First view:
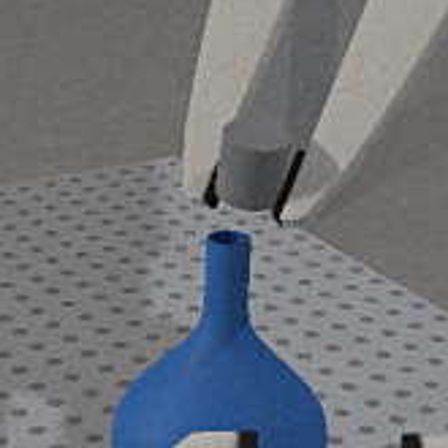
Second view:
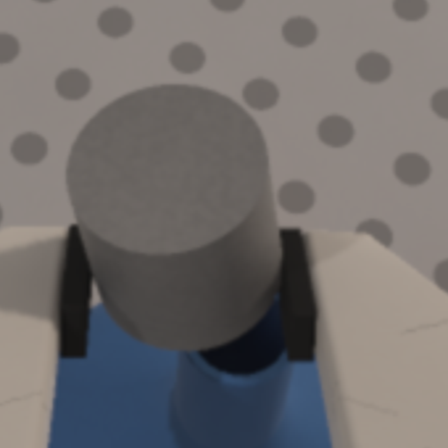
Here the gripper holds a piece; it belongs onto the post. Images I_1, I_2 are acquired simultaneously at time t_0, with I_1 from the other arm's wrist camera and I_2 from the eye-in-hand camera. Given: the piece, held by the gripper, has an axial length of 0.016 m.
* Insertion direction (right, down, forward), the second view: [0.00, 0.46, 0.89]
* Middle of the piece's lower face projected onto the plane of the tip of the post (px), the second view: (185, 325)
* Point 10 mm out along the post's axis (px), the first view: (230, 198)
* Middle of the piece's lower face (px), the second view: (189, 269)
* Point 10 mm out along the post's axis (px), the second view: (245, 284)
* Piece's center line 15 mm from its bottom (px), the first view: (256, 137)
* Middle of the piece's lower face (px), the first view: (248, 194)
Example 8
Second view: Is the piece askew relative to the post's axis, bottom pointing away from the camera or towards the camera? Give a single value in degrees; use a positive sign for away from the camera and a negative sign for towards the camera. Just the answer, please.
-6
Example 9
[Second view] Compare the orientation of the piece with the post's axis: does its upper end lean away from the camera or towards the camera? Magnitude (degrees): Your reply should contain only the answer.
Away, 6 degrees
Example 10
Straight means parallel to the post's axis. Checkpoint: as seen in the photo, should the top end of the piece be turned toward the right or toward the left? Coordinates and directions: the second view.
right
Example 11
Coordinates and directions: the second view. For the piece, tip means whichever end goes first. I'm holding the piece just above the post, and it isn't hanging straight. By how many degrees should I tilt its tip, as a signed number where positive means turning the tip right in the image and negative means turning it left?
-9°
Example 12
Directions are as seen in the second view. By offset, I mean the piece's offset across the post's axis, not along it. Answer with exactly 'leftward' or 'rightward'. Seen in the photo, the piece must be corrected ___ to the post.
rightward
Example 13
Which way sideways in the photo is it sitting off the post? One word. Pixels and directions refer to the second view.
left
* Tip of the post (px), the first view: (228, 238)
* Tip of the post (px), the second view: (239, 329)
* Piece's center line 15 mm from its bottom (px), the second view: (167, 172)
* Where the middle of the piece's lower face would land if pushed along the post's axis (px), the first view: (246, 242)
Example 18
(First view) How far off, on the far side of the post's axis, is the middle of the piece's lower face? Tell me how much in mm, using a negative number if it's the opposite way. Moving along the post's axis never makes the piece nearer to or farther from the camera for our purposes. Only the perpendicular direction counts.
-2.4
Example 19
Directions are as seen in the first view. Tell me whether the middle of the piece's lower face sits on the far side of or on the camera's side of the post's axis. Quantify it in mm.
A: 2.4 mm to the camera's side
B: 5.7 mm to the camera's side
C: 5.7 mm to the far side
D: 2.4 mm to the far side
A
